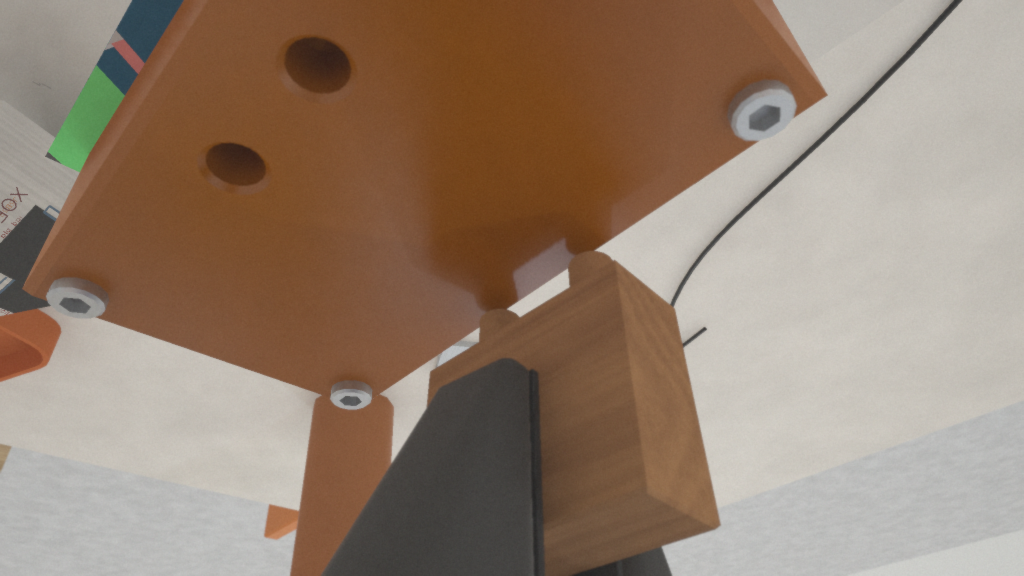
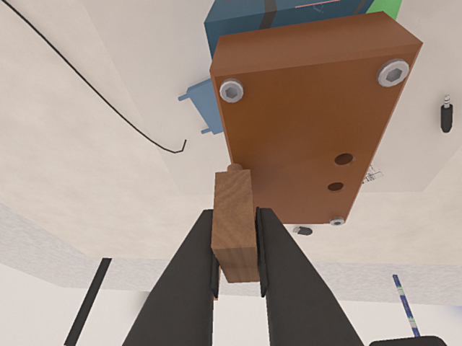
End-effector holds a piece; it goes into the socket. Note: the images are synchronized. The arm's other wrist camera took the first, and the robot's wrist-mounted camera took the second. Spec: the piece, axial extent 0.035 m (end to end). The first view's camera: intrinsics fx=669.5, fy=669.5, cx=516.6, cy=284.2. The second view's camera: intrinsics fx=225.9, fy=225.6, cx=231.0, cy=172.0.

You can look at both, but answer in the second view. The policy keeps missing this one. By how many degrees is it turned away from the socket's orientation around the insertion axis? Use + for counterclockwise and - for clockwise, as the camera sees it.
-2°
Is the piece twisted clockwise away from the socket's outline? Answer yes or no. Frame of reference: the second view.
Yes
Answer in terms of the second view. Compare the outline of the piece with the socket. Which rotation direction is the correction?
Counterclockwise
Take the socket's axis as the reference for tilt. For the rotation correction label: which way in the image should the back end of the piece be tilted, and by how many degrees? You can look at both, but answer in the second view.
Left, 5°
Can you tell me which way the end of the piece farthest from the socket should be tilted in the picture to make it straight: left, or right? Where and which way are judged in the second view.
Left
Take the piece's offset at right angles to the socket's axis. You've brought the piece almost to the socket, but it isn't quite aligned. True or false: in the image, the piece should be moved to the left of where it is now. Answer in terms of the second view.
False
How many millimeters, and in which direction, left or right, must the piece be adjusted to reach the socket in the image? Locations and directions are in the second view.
40 mm, right
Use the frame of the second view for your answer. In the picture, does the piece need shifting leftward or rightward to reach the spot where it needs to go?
It needs shifting rightward.
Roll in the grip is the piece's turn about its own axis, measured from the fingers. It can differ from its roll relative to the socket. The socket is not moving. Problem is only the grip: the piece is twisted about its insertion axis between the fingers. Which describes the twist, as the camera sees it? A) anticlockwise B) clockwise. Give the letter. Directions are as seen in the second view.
A
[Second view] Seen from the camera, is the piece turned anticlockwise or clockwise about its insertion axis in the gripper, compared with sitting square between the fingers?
Anticlockwise
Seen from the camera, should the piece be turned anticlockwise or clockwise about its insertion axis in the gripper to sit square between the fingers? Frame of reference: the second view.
Clockwise
